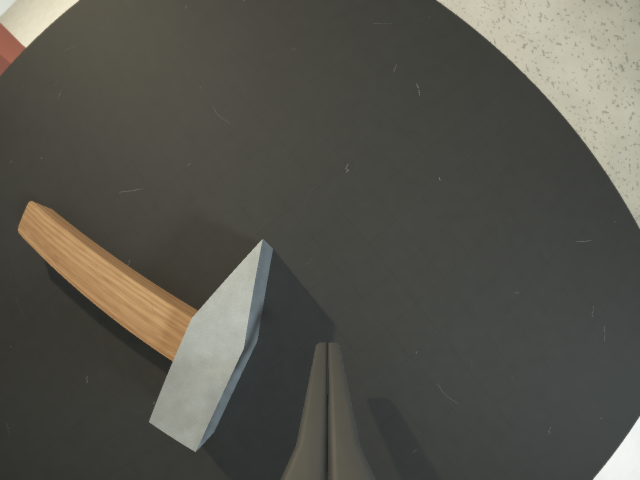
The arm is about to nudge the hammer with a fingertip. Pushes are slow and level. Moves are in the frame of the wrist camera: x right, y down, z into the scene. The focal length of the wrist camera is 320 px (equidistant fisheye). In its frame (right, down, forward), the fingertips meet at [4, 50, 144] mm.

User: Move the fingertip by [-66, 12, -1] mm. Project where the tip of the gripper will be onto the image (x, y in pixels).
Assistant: [195, 362]

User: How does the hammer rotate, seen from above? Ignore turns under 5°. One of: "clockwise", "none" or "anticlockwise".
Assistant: none

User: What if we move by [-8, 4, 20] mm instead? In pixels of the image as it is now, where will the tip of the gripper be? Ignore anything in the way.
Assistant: [311, 341]

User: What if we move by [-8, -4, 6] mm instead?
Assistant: [311, 334]
